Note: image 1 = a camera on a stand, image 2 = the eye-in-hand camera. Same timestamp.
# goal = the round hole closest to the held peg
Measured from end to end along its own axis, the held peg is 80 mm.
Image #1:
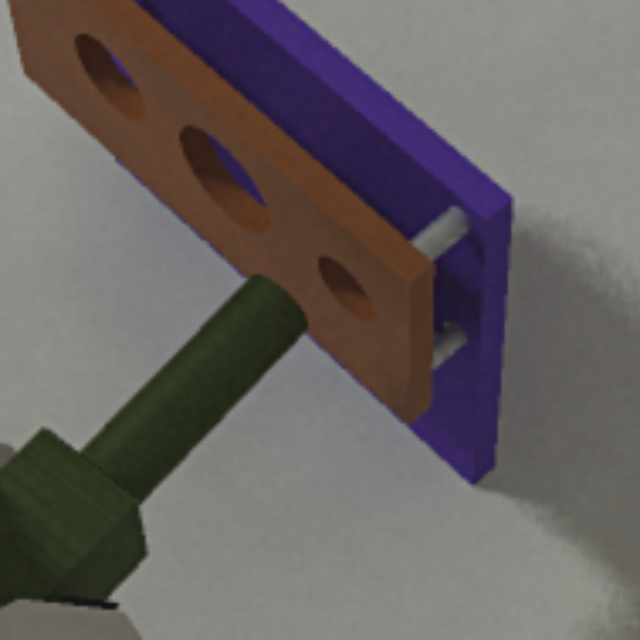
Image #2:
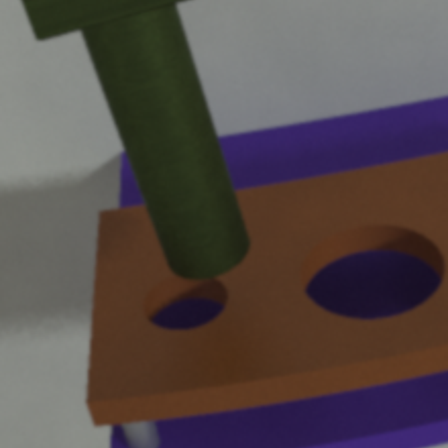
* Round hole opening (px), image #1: [345, 288]
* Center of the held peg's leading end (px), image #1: [278, 303]
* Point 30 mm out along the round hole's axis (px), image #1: [215, 396]
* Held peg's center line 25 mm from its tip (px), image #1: [181, 404]
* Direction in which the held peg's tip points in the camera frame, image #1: [0.64, -0.65, 0.41]
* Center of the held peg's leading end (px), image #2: [208, 250]
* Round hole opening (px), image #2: [185, 300]
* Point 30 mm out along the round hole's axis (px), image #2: [153, 148]
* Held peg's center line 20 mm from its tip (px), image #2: [172, 147]
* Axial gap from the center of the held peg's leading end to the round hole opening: 10.7 mm
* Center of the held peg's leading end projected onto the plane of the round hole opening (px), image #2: [217, 300]
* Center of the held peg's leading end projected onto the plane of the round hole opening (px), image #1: [324, 266]

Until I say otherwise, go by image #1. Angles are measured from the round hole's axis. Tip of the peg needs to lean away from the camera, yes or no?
No

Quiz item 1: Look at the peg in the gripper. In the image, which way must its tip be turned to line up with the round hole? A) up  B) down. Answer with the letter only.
B

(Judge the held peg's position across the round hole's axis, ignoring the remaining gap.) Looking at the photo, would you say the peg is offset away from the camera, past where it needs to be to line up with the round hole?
Yes

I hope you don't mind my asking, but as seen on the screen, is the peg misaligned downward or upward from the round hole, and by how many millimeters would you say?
Upward, 5.3 mm

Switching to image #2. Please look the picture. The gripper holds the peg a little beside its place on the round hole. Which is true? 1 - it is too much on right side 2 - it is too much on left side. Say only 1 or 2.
1

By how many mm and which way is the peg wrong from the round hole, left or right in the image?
5.2 mm right
